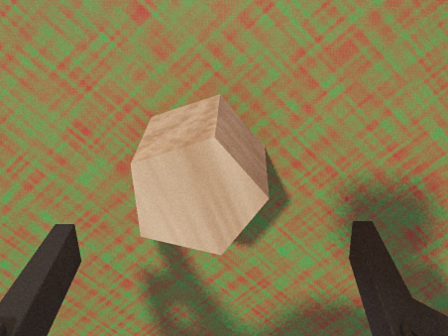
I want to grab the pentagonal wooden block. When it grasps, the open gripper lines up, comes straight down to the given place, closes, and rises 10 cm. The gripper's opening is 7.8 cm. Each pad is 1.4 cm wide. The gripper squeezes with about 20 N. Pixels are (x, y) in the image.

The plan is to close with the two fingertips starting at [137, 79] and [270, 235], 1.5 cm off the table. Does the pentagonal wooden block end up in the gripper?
Yes.
